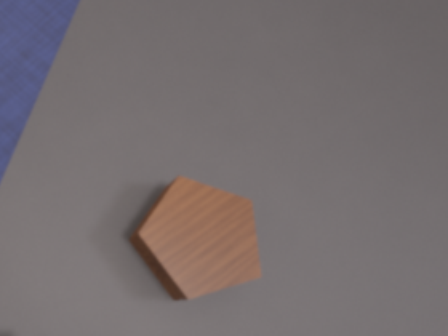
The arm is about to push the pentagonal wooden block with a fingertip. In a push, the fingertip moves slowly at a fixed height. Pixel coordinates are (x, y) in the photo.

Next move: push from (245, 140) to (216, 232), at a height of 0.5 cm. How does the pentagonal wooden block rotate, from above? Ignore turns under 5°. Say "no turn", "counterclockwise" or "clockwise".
clockwise
